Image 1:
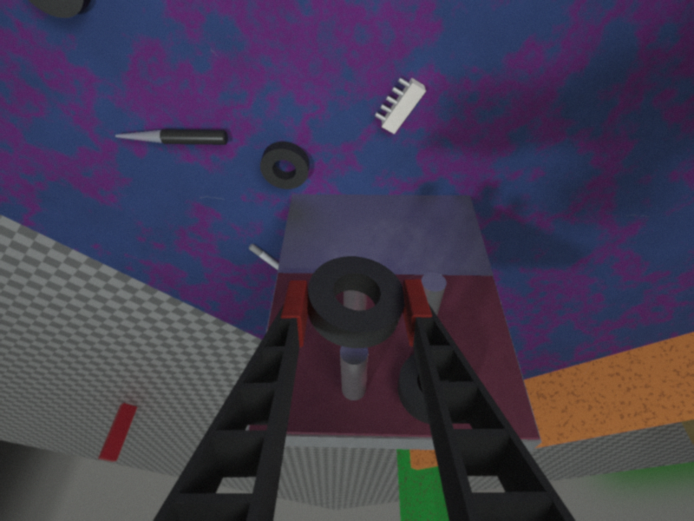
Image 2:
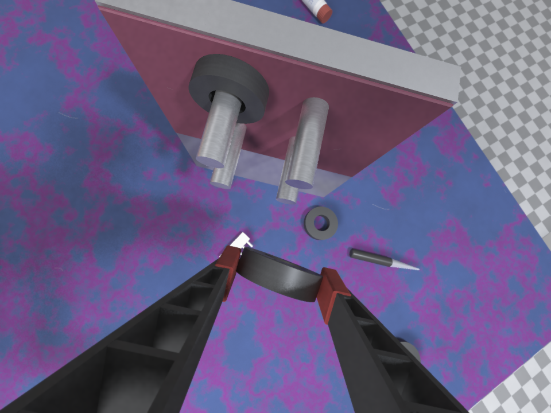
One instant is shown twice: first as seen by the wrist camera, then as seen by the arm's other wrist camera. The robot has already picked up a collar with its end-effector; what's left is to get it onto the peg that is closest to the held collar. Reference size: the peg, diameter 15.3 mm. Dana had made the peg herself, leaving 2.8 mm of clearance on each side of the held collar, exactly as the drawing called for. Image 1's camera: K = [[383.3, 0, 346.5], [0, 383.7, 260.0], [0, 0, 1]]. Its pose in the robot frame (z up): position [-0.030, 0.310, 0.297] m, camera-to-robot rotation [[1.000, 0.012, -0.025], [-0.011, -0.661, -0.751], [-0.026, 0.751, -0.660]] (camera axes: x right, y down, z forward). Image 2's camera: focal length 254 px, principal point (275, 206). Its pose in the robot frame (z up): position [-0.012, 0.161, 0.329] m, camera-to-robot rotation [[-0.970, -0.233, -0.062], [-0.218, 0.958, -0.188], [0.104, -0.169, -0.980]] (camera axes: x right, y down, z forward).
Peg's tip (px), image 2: (298, 184)
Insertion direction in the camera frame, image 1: [0.01, 0.66, 0.75]
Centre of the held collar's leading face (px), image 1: (353, 308)
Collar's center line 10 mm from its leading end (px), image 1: (356, 294)
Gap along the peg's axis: 41.7 mm
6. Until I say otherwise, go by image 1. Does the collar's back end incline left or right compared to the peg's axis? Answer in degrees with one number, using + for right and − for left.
8
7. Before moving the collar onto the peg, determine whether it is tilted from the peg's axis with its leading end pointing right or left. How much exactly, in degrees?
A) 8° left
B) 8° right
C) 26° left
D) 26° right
A
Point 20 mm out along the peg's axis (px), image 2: (291, 219)
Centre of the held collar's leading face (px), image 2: (283, 261)
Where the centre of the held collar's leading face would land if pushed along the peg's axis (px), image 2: (299, 184)
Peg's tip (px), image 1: (354, 351)
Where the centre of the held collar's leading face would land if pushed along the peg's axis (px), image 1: (353, 351)
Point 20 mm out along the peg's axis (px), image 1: (354, 332)
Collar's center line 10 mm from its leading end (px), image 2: (276, 279)
